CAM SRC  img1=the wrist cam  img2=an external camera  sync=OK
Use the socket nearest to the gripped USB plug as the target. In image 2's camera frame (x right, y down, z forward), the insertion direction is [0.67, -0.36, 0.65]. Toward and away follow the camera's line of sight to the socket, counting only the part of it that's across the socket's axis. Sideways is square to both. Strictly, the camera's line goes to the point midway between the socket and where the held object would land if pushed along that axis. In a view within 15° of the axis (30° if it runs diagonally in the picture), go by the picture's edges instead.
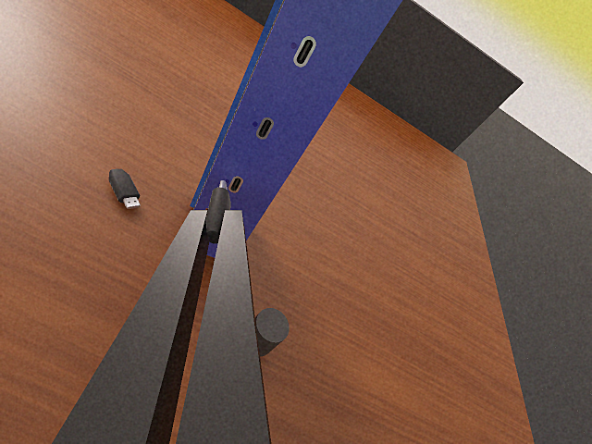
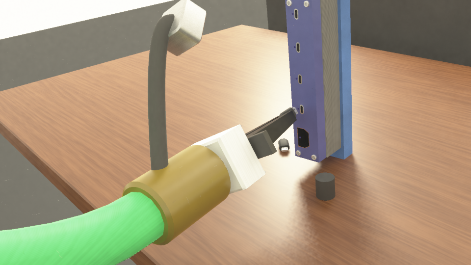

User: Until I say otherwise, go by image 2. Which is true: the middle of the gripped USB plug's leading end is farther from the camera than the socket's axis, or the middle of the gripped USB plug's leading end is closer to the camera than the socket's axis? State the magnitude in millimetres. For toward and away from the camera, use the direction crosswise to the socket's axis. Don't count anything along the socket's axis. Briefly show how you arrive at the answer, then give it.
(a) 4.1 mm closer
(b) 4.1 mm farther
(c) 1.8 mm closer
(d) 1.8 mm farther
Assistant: Image 2: tip at [295, 110], socket at [301, 109]
Image 1: tip at [224, 186], socket at [235, 184]
Let g be the gap along the axis, d the offset away from image 2's camera, and s the offset downward in image 2
s ≈ -2.2 mm
In image 2 it looks 5.8 mm out along the axis: 0.67 g + 0.74 d = 5.8
In image 1 it looks -4.6 mm across the axis (right is positive): -0.89 d + 0.45 s = -4.6
Solving: g = 4.2 mm, d = 4.1 mm
Answer: b

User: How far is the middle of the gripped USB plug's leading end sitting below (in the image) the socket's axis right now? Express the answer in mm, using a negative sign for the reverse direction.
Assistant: -2.2

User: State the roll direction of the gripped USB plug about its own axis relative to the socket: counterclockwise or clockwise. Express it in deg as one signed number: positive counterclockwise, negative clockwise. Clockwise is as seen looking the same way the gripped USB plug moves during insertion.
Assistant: 27

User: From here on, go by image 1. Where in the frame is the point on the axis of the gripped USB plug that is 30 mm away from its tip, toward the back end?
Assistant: [213, 237]

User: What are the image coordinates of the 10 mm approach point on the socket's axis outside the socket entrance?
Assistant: [231, 198]

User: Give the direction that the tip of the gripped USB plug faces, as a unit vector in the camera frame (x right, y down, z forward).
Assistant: [0.00, -0.74, 0.68]

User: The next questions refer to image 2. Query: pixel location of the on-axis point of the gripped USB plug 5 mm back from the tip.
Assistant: [293, 112]

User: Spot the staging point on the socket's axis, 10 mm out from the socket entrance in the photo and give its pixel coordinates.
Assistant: [296, 112]

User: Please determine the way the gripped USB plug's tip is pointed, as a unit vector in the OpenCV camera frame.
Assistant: [0.59, -0.38, 0.71]

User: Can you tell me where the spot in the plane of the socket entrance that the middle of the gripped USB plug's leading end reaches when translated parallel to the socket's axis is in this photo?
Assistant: [298, 109]

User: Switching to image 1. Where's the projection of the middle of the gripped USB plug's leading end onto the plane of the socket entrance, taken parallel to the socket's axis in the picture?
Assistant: [226, 181]
